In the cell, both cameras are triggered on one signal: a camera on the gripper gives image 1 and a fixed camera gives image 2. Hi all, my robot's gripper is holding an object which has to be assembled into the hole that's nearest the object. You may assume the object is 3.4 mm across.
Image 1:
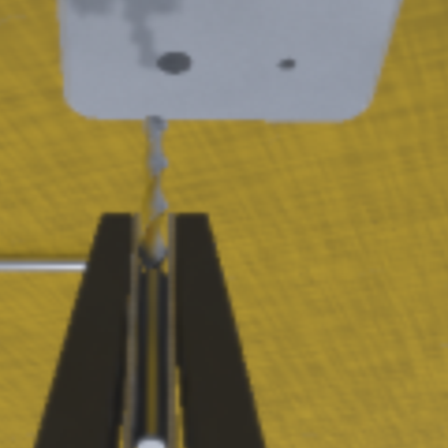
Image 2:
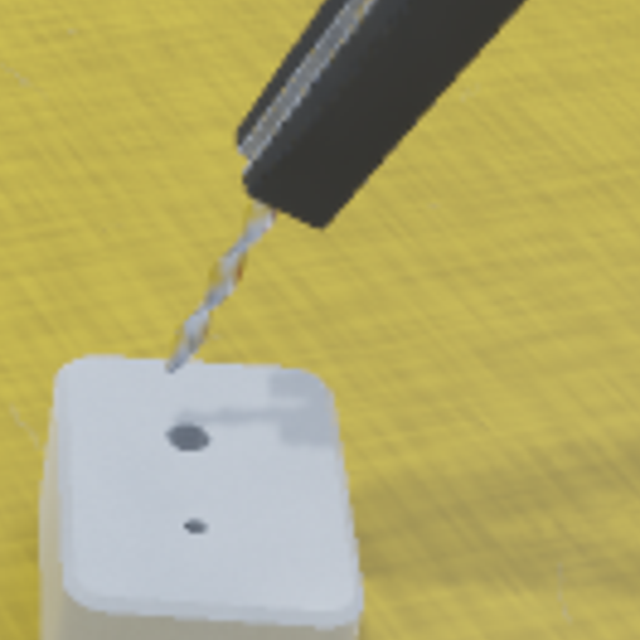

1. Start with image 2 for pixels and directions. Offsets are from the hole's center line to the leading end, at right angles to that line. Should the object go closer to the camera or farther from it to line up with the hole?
Closer
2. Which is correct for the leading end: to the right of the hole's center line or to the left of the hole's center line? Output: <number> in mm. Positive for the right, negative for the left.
-3
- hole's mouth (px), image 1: (174,63)
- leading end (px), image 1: (156,120)
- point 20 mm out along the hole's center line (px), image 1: (176,183)
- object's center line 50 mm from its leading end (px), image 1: (152,396)
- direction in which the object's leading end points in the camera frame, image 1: [0.00, -0.67, 0.74]
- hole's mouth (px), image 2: (188,437)
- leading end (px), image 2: (172,366)
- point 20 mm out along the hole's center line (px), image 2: (213,292)
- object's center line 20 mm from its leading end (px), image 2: (254,224)
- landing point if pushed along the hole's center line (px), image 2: (162,422)
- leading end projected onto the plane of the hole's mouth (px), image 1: (156,74)
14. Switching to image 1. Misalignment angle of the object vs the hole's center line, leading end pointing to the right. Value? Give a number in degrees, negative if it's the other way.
+0.7
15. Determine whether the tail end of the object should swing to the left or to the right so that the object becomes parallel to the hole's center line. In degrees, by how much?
right, 0.7°
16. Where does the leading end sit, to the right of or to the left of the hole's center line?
left
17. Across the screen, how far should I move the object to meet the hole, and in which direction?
3 mm to the right
